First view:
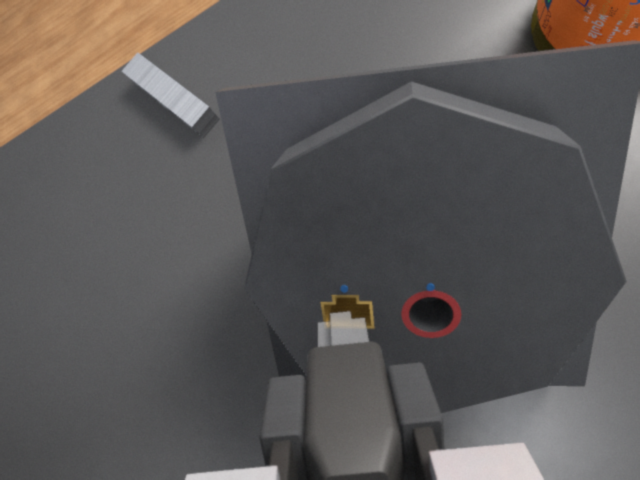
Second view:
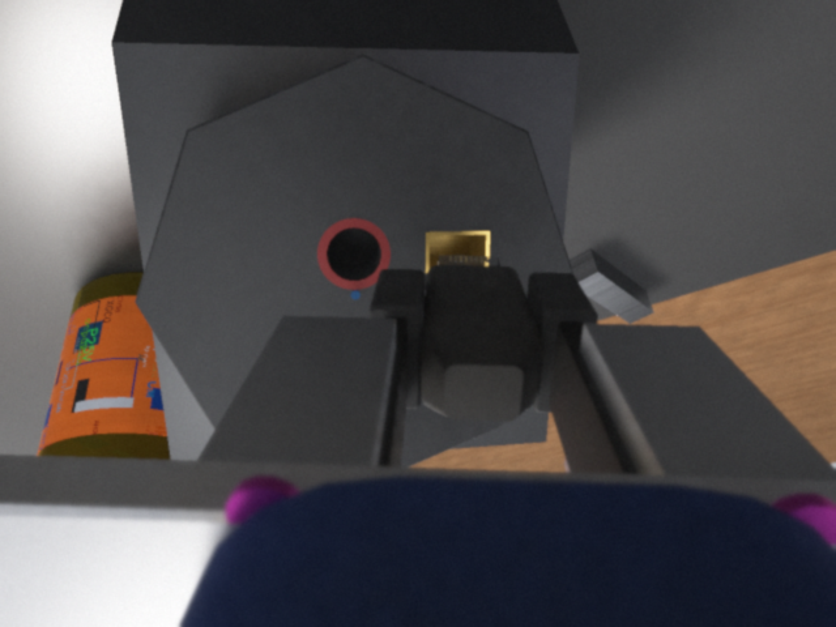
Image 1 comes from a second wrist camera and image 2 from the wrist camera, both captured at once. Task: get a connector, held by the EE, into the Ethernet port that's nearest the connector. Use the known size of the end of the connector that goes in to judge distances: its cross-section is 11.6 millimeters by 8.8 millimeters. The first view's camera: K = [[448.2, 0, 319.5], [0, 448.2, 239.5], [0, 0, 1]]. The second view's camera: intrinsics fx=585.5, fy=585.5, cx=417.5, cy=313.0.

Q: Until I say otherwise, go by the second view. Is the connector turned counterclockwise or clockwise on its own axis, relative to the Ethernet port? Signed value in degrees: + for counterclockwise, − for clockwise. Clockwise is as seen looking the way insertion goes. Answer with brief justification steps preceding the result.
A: Across its leading end, its midline runs from (438, 270) to (496, 271)
Matched to the Ethernet port, that would run from (438, 270) to (496, 271)
So it's rolled about 0°
Answer: 0
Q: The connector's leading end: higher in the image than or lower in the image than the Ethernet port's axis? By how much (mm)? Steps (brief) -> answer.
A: Leading end at (467, 271), Ethernet port at (457, 252)
Gap along the axis ≈ 9.1 mm
Pushed straight in, it lands at (457, 260)
Its miss has a component of 8.8 px down in the image
Scale that way ≈ 4.6 px/mm
Offset = 8.8 / 4.6 = 1.9 mm
Answer: lower, 1.9 mm
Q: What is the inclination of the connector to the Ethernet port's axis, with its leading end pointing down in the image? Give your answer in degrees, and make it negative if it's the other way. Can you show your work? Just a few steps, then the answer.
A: Leading end at (467, 271)
30 mm back along its center line: (475, 337)
If it were straight, that would be at (512, 319)
The difference has a component of 18.4 px down in the image
At about 6.21 px/mm, that's 18.4 / 6.21 = 3.0 mm
Its rear end leans asin(3.0 / 30) = 6° that way, so its leading end points up in the image
Answer: -6
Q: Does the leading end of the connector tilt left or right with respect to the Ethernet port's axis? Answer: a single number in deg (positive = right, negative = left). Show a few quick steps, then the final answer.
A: Leading end at (467, 271)
30 mm back along its center line: (475, 337)
If it were straight, that would be at (512, 319)
The difference has a component of 34.3 px left
At about 6.41 px/mm, that's 34.3 / 6.41 = 5.4 mm
Its rear end leans asin(5.4 / 30) = 10° that way, so its leading end points right
Answer: 10
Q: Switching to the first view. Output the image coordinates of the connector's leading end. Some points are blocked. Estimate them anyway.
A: (342, 331)
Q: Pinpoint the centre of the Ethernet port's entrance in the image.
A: (347, 315)
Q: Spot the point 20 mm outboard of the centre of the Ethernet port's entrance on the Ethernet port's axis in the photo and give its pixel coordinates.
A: (338, 367)
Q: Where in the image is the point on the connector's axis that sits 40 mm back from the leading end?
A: (354, 461)
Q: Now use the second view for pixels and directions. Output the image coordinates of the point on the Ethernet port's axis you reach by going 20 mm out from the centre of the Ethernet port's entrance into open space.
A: (480, 275)
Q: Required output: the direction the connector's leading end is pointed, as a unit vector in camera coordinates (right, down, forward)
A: [0.03, -0.41, 0.91]
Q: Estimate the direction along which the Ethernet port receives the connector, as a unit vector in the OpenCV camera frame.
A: [-0.15, -0.31, 0.94]
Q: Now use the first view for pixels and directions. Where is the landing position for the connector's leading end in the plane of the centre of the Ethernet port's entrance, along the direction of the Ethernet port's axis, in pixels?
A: (346, 309)
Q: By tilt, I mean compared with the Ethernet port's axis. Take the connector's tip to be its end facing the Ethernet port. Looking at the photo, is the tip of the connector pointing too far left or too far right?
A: It's pointing too far left.
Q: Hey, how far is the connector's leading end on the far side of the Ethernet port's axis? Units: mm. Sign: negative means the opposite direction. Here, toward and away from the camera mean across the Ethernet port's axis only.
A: -1.8
